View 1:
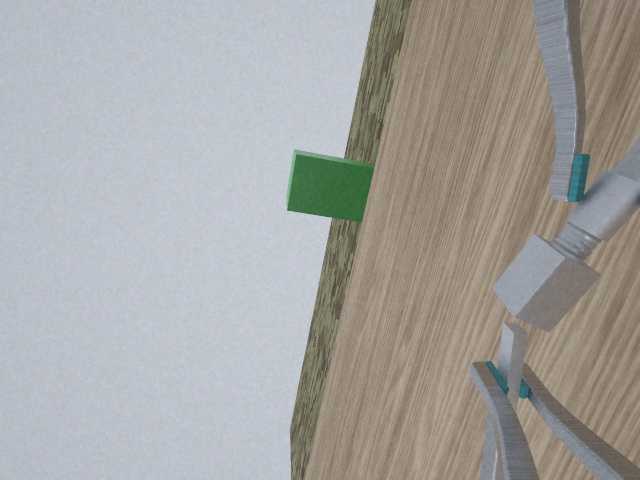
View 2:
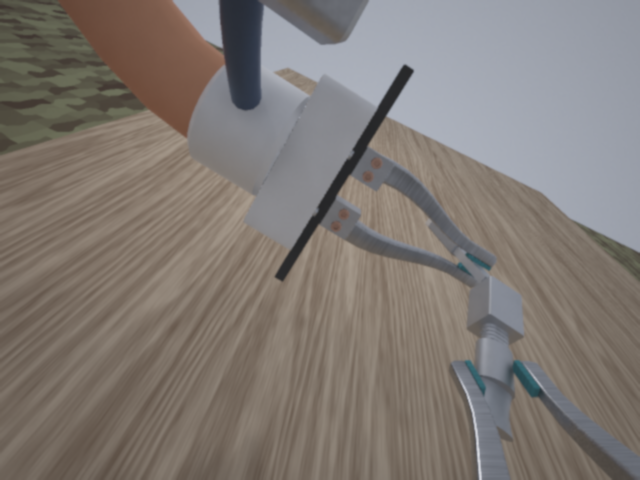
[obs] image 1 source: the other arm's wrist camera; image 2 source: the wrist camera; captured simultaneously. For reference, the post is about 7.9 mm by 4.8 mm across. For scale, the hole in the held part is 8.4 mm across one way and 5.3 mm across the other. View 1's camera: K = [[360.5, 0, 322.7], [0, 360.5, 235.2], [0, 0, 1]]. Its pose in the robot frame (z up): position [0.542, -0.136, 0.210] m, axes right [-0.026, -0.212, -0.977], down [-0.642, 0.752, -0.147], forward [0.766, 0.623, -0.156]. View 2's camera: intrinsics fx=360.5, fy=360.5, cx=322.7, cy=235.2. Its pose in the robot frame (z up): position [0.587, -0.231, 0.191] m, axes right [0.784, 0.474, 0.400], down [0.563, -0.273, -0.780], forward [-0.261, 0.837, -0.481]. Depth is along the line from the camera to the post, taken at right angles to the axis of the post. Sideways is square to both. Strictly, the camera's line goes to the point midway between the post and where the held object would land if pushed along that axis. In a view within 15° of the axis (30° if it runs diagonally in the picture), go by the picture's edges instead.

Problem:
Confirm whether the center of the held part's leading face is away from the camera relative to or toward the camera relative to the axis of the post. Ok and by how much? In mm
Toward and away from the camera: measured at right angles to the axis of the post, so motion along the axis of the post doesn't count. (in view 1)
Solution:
Away, 1.9 mm
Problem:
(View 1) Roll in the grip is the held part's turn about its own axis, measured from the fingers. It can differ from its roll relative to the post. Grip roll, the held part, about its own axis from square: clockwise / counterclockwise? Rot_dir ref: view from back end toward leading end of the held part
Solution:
Clockwise
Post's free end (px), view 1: (515, 327)
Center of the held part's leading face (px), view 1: (518, 309)
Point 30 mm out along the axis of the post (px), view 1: (526, 247)
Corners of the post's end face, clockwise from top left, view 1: (503, 322), (516, 322), (528, 333), (514, 333)
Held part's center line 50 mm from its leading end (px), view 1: (621, 187)
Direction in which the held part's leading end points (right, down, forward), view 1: [-0.43, 0.82, 0.36]
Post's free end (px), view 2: (488, 283)
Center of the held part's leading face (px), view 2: (494, 293)
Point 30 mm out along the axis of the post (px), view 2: (518, 316)
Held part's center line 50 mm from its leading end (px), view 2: (493, 382)
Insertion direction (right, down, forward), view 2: [-0.01, -0.35, 0.94]
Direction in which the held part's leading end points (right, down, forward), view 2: [0.36, -0.58, 0.73]
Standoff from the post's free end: 6.4 mm
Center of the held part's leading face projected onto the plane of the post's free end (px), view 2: (489, 286)
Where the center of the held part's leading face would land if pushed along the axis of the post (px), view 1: (516, 325)
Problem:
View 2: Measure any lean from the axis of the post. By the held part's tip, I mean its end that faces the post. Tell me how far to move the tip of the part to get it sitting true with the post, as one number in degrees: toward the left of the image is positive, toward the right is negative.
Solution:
27°
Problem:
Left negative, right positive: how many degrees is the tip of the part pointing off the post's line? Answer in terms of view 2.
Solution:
27°
